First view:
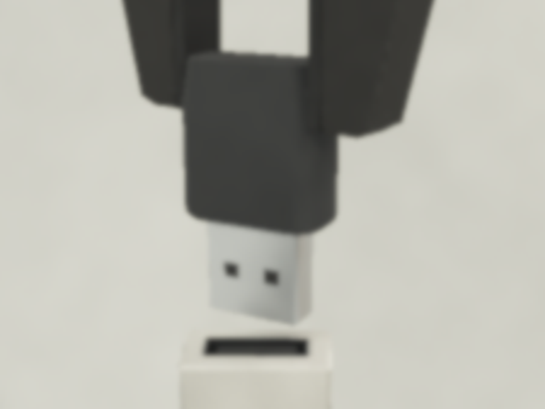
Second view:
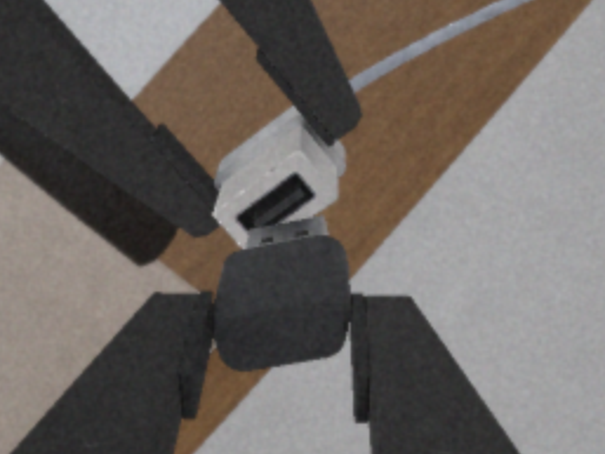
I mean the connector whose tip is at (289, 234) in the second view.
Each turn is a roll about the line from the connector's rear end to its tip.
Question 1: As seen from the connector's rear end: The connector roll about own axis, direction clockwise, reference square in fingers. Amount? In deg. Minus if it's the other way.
-13
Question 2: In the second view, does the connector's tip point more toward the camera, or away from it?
Away
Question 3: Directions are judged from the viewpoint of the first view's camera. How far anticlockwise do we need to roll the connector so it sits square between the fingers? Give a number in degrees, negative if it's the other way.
-13
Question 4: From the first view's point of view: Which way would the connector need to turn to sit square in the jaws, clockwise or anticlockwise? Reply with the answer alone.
Clockwise
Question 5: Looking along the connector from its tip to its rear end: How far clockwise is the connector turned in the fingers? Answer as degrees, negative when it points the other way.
13
